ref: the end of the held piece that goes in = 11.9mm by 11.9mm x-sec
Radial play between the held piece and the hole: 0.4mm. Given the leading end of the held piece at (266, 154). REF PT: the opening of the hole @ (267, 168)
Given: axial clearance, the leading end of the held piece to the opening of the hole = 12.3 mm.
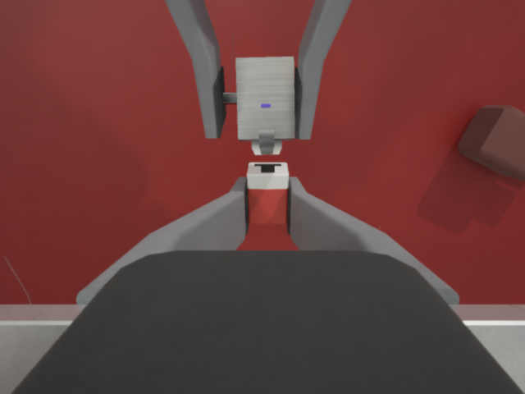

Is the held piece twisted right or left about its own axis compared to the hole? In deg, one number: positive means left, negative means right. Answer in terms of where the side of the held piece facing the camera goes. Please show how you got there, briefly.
Across its tip, its midline runs from (254, 154) to (279, 154)
Matched to the hole, that would run from (254, 154) to (279, 154)
So it's rolled about 0°
So: 0
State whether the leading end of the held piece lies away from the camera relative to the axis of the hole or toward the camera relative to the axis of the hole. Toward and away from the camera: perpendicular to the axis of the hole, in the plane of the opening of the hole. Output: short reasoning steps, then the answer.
Tip at (266, 154), hole at (267, 168)
Gap along the axis ≈ 12.3 mm
Pushed straight in, it lands at (267, 184)
Its miss has a component of 16.0 px toward the camera
Scale that way ≈ 0.79 px/mm
Offset = 16.0 / 0.79 = 20.3 mm
So: toward
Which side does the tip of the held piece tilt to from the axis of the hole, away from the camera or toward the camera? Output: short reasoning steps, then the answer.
If it were straight, the held piece would be seen about 74° from end-on
It's seen about 92° from end-on
Its tail end leans 92 - 74 = 18° away from the camera, so its tip points toward the camera
So: toward
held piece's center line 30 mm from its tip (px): (265, 74)
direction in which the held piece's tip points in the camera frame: [0.02, 0.99, 0.10]
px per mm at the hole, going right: 2.2
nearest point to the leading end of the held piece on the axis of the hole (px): (267, 141)
